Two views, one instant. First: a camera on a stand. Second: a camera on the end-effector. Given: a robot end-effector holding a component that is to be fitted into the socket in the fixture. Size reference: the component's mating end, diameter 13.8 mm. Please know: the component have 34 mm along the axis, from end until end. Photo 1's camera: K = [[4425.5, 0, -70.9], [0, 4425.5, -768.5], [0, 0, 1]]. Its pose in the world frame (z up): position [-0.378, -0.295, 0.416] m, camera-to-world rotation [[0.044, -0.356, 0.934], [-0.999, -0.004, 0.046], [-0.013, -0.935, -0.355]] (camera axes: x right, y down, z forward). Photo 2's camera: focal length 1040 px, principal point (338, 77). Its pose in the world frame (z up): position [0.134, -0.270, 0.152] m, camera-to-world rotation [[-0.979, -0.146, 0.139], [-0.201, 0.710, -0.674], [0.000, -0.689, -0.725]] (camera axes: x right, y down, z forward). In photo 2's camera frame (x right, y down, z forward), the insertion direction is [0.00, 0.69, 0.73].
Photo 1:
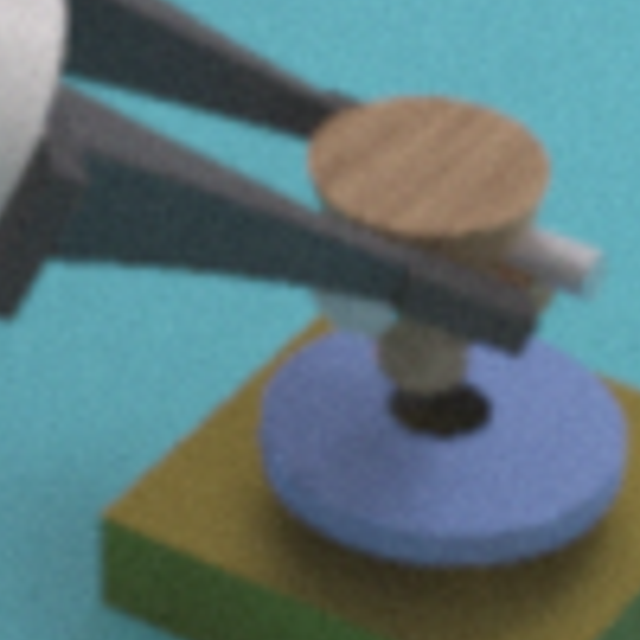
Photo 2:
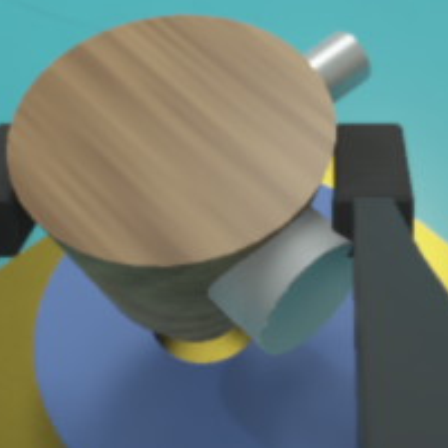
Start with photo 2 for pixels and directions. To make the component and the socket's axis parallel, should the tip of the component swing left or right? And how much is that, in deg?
1° right

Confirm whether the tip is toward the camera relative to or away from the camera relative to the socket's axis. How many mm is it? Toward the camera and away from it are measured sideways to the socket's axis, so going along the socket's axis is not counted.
3 mm toward

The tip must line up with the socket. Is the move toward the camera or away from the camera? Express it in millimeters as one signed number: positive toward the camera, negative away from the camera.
-3
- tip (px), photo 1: (423, 364)
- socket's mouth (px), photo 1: (439, 407)
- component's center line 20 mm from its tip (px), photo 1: (426, 248)
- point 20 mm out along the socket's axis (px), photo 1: (443, 291)
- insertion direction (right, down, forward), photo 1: [0.01, 0.93, 0.36]
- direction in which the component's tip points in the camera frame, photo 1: [0.02, 0.93, 0.37]
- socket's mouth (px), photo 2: (206, 310)
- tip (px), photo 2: (199, 297)
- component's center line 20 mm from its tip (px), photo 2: (185, 207)
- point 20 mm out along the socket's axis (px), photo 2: (192, 225)
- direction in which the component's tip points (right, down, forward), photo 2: [-0.02, 0.68, 0.73]
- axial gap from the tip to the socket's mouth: 8 mm
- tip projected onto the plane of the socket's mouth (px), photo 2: (204, 327)
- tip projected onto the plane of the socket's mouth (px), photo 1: (421, 409)
